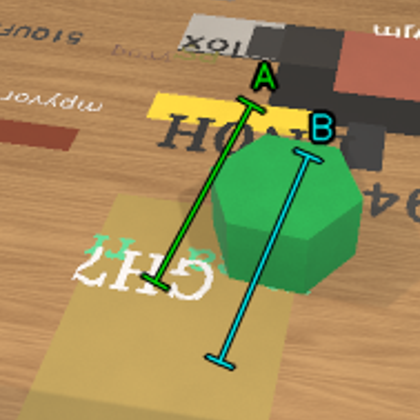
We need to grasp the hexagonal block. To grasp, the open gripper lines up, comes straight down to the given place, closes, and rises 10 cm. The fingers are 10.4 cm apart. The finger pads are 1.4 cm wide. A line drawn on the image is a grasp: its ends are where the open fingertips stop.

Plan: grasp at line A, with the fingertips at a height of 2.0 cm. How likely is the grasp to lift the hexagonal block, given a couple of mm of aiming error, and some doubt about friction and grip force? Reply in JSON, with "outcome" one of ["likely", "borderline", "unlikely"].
{"outcome": "unlikely"}
